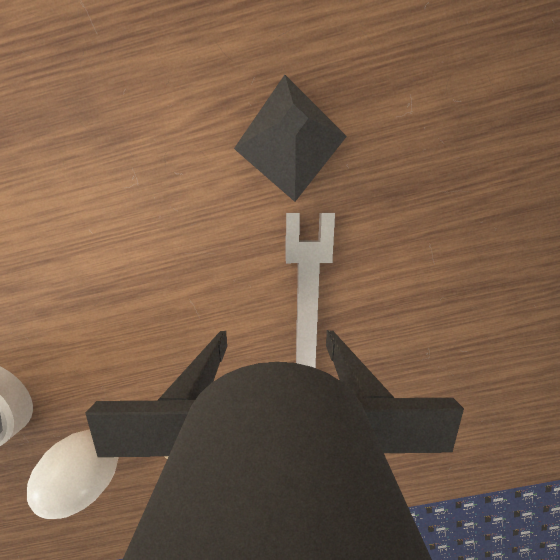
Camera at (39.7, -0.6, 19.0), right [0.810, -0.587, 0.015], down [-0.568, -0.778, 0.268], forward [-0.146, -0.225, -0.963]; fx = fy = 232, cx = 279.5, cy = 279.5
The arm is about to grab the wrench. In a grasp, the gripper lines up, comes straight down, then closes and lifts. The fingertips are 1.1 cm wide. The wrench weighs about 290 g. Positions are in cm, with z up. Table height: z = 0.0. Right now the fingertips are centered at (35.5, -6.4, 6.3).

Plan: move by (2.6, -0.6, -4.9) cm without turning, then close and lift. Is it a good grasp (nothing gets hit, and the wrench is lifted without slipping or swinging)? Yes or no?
No

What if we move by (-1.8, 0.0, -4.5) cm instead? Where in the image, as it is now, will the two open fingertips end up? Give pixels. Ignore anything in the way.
(221, 321) and (296, 321)

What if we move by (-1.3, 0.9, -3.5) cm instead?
(215, 314) and (295, 314)

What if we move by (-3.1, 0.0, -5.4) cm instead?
(212, 325) and (283, 324)

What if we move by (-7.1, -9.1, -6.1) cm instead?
(242, 410) and (303, 410)
